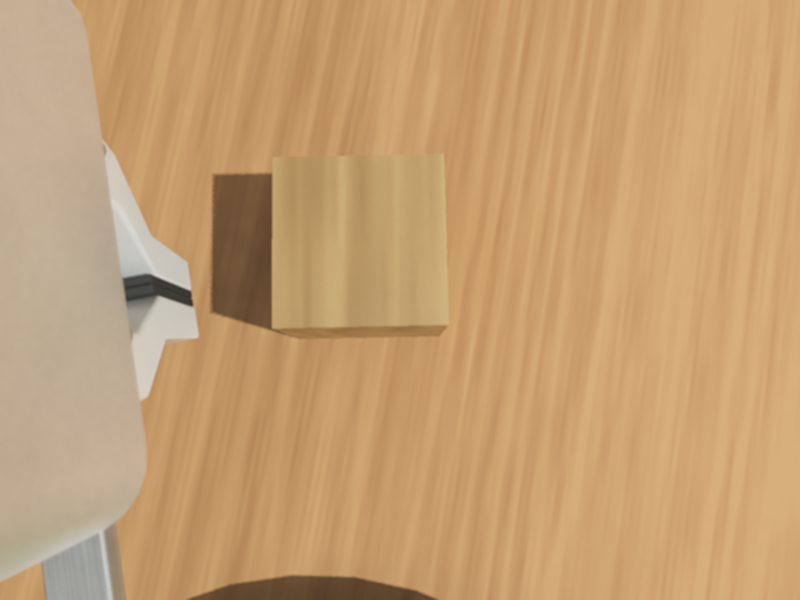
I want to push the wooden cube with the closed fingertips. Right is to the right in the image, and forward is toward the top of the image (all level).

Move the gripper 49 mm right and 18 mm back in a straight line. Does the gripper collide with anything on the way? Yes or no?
Yes
